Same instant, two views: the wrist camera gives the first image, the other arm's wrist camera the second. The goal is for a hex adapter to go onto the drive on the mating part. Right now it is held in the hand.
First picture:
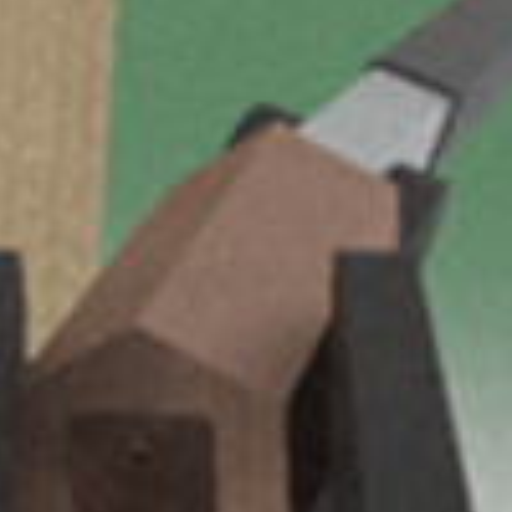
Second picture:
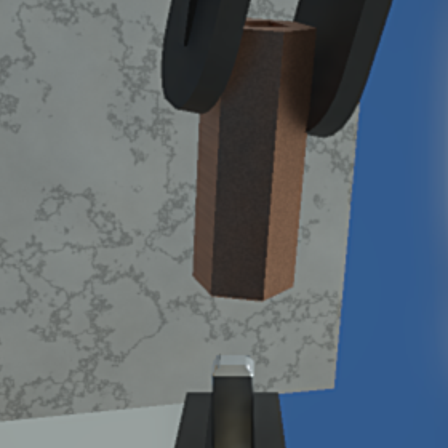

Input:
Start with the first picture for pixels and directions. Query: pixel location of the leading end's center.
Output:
(285, 247)
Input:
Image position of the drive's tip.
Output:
(298, 211)
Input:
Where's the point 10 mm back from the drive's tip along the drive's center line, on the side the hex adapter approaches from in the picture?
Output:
(265, 242)
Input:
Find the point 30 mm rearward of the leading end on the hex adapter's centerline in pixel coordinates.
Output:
(177, 427)
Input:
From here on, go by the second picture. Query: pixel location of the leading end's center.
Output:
(242, 283)
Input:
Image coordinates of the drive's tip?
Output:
(232, 360)
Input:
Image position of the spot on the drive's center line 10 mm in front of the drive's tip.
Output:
(232, 297)
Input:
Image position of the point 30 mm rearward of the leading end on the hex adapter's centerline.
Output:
(255, 79)
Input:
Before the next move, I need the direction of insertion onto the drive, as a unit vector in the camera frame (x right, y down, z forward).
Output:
[0.00, 0.95, 0.31]
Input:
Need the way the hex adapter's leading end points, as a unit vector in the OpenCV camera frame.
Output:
[-0.06, 0.92, 0.38]
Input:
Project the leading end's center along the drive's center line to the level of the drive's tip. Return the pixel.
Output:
(242, 358)
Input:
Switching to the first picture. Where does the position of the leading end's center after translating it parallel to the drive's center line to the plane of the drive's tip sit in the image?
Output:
(325, 210)
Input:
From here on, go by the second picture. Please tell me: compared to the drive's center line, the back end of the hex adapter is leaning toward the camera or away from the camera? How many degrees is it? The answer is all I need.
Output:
toward, 5°
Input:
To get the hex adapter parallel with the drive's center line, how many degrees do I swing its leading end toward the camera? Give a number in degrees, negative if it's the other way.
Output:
5
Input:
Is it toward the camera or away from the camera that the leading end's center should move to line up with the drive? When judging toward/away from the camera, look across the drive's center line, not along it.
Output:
toward
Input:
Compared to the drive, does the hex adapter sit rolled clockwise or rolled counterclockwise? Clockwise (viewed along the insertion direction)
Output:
counterclockwise
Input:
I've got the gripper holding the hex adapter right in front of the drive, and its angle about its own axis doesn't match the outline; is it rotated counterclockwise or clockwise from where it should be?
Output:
It's rotated 23° counterclockwise from where it should be.
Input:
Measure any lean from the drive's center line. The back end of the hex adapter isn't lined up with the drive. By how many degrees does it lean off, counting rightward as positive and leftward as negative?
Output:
+4°
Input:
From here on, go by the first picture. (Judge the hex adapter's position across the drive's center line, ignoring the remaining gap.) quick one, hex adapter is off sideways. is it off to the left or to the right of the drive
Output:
to the right
